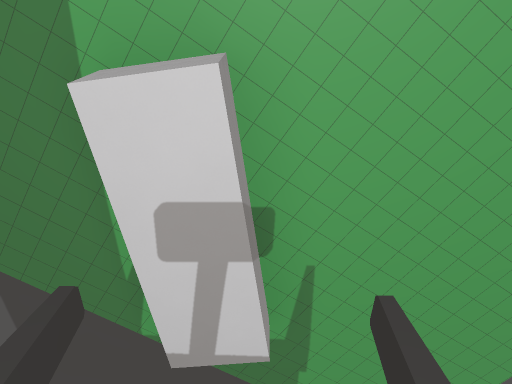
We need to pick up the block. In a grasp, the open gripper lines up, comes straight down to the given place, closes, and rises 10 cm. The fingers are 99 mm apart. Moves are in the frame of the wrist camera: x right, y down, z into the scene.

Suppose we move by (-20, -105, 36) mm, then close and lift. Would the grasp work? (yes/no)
no

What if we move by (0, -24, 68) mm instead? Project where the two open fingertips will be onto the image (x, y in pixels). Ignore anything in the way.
(143, 216) and (331, 221)

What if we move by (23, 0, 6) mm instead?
(152, 293) and (429, 302)

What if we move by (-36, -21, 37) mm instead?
(40, 228) and (264, 234)

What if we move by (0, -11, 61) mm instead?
(139, 241) and (333, 247)

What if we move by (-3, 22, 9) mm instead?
(84, 352) and (355, 361)

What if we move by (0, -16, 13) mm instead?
(97, 246) and (361, 253)

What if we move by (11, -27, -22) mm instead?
(83, 224) and (437, 234)
